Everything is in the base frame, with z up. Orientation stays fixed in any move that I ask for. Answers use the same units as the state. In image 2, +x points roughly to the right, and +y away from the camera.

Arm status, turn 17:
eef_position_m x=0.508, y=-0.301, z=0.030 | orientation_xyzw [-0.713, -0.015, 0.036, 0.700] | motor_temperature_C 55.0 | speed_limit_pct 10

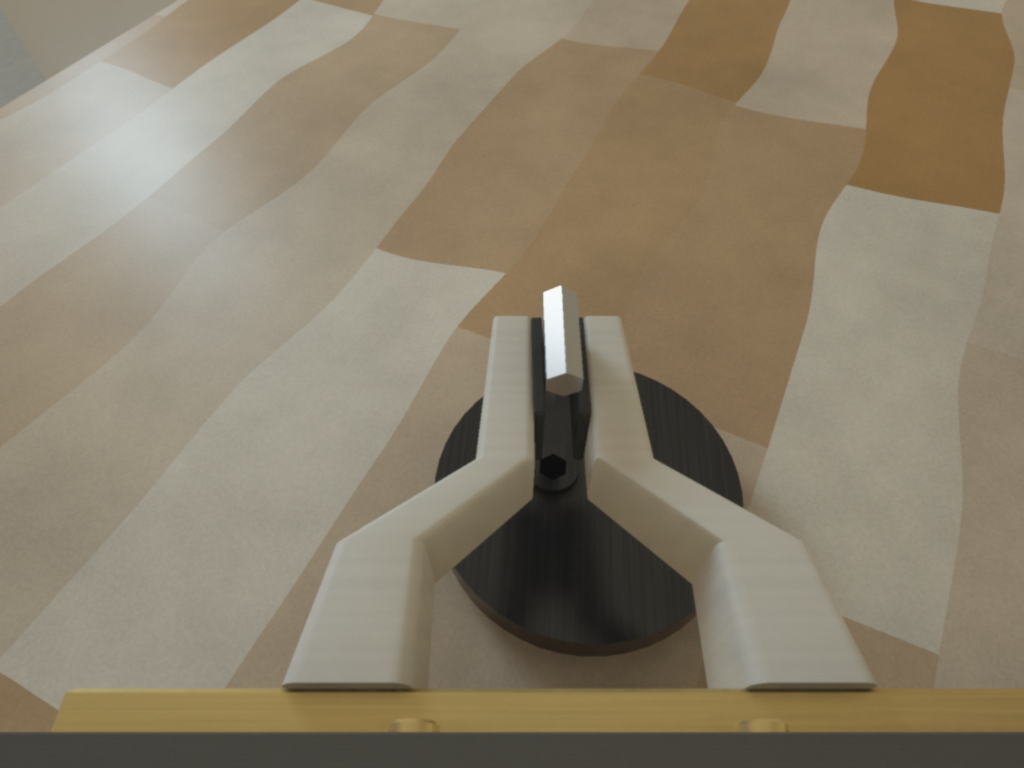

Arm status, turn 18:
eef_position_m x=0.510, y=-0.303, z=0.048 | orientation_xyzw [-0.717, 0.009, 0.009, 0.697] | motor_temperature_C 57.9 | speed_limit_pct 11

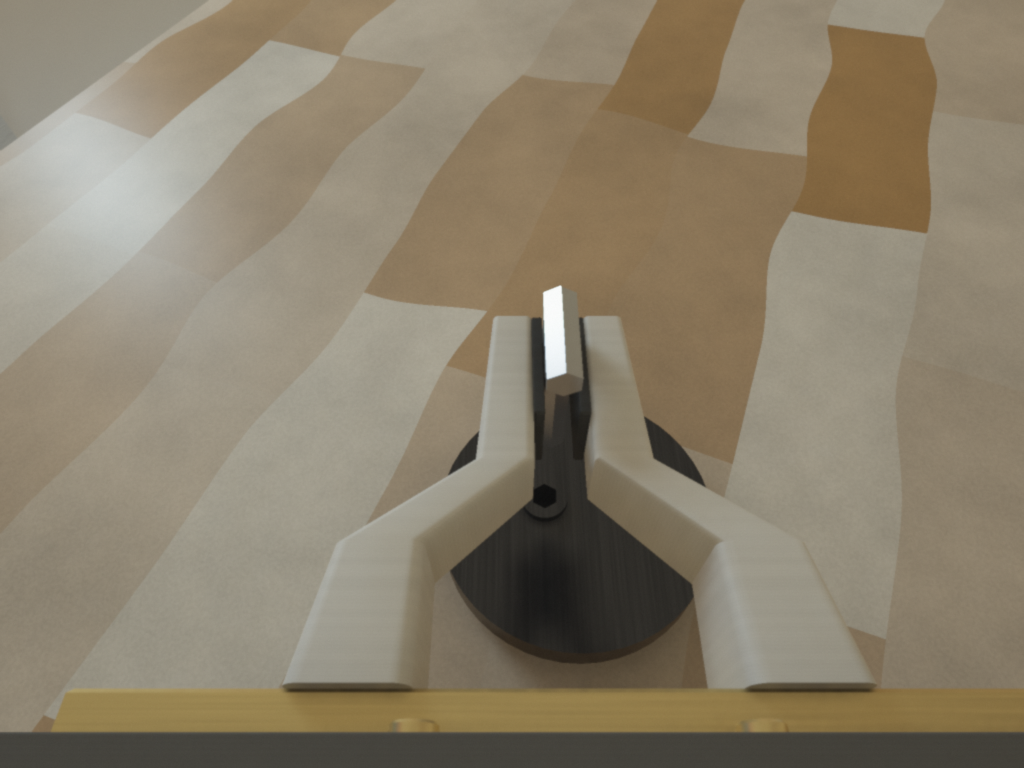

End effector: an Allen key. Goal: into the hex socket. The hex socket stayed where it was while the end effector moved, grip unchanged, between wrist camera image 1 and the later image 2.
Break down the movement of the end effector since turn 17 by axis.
x=0.002, y=-0.002, z=0.018
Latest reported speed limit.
11%
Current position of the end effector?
x=0.510, y=-0.303, z=0.048
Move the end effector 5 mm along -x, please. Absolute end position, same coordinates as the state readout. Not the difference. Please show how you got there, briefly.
Now at x=0.510, y=-0.303, z=0.048
Move by x=-0.005, y=0.000, z=0.000
x: 0.510 - 0.005 = 0.505
y: -0.303 + 0.000 = -0.303
z: 0.048 + 0.000 = 0.048
Final answer: x=0.505, y=-0.303, z=0.048
